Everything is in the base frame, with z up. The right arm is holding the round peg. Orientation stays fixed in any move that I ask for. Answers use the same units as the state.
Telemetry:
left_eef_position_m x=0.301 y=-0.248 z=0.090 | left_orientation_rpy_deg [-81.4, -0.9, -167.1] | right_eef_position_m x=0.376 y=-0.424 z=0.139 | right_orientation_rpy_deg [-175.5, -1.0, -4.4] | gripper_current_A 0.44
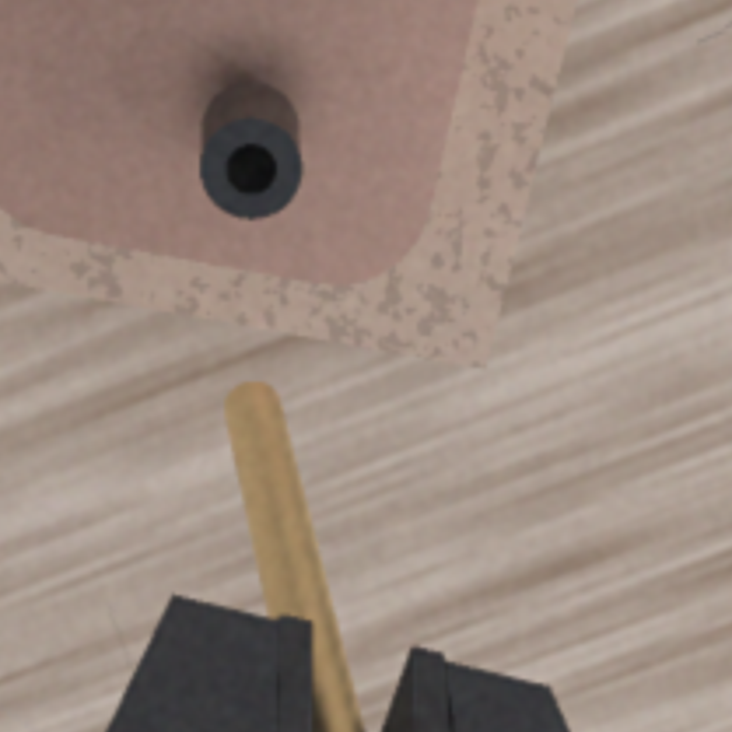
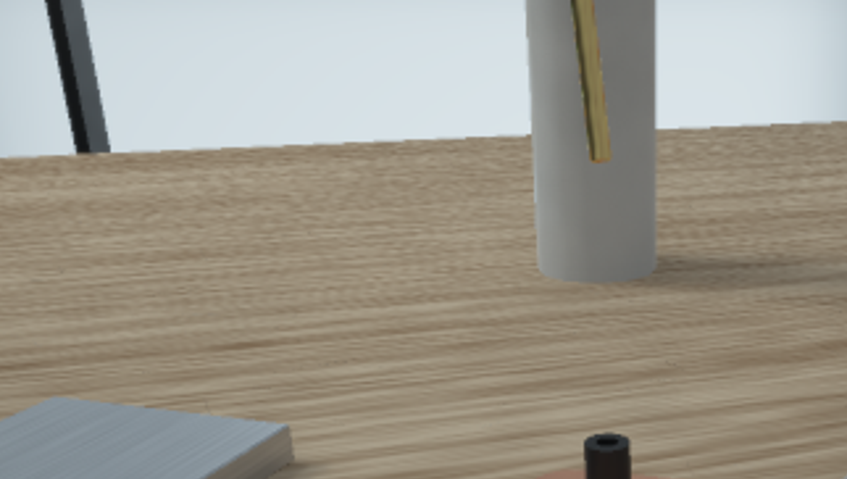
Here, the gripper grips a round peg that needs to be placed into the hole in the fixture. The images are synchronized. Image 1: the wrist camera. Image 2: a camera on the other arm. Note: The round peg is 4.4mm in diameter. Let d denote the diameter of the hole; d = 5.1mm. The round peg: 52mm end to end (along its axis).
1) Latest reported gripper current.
0.44 A
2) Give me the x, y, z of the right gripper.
x=0.376 y=-0.424 z=0.139
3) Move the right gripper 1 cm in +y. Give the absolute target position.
x=0.376 y=-0.414 z=0.139
